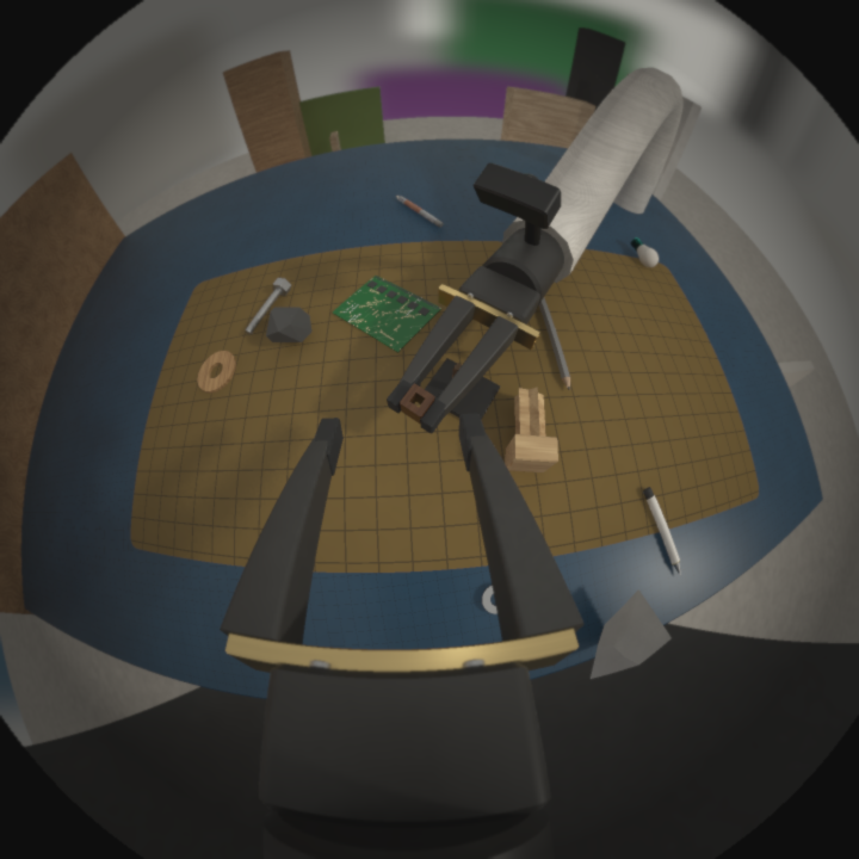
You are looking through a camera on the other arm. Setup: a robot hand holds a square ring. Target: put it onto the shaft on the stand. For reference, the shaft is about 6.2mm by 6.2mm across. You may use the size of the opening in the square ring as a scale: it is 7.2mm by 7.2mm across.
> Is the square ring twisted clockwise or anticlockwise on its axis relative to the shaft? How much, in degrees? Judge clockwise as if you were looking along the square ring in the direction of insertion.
Clockwise, 2°
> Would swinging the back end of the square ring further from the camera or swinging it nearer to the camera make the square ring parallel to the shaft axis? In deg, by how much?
Further, 8°
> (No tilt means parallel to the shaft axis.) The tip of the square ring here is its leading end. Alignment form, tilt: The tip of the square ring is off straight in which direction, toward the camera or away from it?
The tip is off straight by 8° away from the camera.
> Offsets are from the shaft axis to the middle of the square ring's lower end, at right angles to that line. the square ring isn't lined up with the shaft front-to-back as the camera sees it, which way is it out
forward, toward the camera
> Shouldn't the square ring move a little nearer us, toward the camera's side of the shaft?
No
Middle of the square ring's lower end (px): (417, 408)
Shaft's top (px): (458, 366)
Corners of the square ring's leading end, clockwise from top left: (414, 393), (433, 405), (420, 424), (401, 411)
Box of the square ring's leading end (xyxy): [401, 393, 433, 424]
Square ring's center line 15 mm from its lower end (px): (417, 401)
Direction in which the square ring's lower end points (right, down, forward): [-0.03, 0.23, 0.97]
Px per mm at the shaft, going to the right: 1.4
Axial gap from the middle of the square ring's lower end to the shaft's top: 1.7 mm
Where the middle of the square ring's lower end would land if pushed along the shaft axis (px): (417, 409)
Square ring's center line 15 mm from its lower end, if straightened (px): (416, 398)
